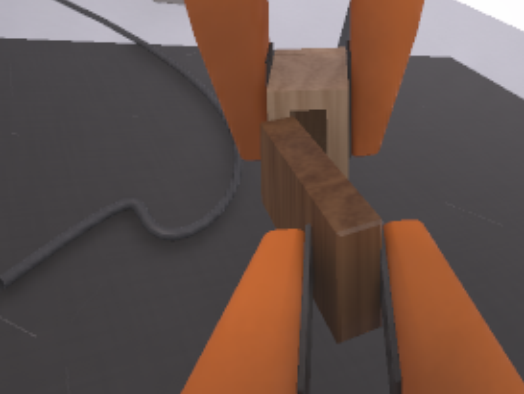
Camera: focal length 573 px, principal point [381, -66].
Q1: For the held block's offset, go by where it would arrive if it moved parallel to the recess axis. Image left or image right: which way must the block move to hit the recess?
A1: Image right

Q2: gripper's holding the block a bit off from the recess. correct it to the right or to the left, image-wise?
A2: to the right

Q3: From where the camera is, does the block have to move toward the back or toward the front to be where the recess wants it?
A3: front

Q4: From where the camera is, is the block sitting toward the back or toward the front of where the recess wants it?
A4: back

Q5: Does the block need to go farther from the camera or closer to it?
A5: Closer to the camera, by 1.5 mm.

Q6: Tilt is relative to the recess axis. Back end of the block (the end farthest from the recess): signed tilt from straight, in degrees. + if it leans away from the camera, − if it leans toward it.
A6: -11°

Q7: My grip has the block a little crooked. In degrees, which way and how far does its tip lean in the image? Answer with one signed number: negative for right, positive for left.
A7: 20°
